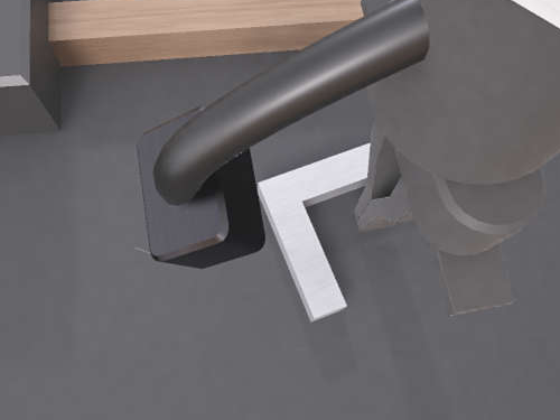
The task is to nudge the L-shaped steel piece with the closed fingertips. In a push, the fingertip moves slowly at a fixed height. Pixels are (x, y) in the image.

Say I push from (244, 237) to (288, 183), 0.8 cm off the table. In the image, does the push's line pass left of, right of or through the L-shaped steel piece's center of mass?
Left of it

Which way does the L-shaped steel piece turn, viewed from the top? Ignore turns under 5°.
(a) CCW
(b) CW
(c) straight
b
